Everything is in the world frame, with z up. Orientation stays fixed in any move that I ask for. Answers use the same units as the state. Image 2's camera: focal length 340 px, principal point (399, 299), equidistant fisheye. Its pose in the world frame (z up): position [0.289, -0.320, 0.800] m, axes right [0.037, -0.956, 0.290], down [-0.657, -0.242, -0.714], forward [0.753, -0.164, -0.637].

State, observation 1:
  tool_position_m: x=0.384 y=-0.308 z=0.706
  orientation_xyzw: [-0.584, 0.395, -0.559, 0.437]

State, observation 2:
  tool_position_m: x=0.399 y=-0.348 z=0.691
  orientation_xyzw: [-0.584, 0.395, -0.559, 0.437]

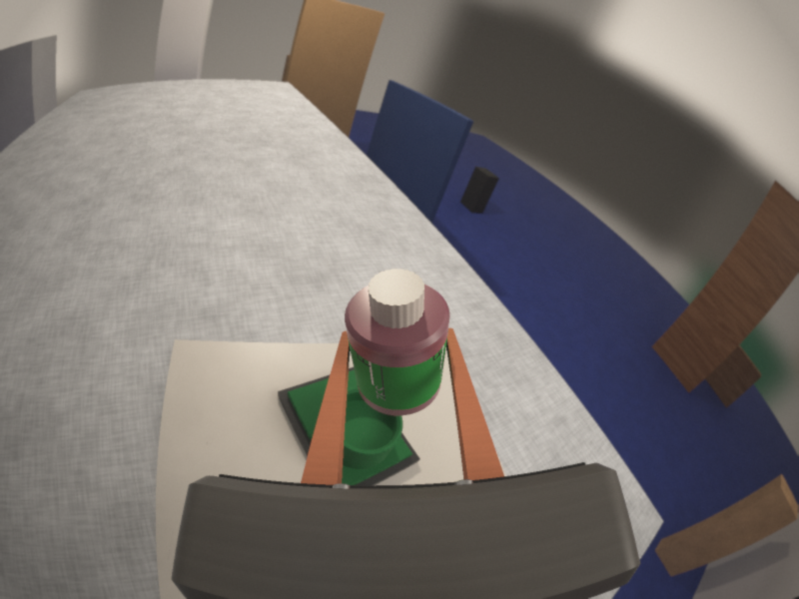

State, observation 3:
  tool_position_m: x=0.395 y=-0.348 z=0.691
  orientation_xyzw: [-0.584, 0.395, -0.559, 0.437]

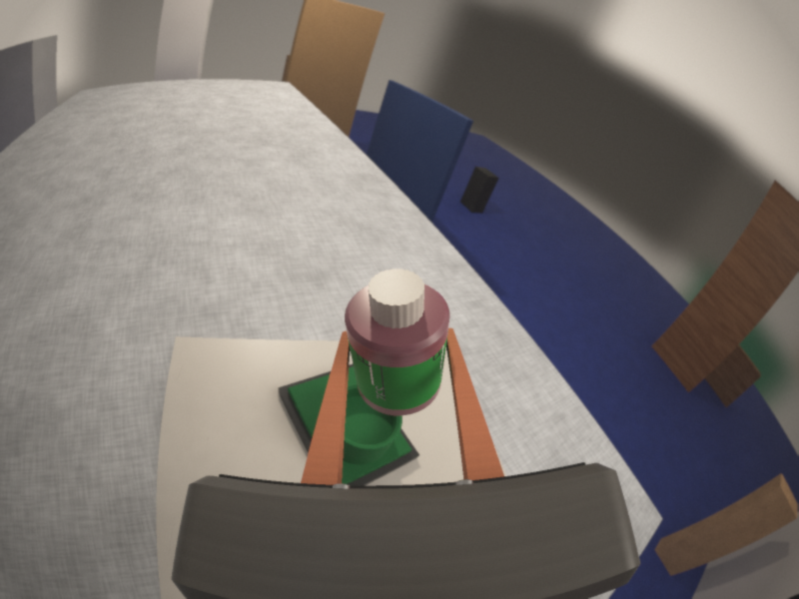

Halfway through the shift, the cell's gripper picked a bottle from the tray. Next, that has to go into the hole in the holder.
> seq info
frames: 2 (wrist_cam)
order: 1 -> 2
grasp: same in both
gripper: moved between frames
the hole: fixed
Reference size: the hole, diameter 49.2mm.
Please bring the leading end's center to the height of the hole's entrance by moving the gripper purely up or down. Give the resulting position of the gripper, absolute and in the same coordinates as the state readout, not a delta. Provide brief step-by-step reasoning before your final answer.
Now at x=0.395 y=-0.348 z=0.691
Move by x=0.000 y=0.000 z=-0.084
x: 0.395 + 0.000 = 0.395
y: -0.348 + 0.000 = -0.348
z: 0.691 - 0.084 = 0.607
Final answer: x=0.395 y=-0.348 z=0.607

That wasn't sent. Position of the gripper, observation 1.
x=0.384 y=-0.308 z=0.706
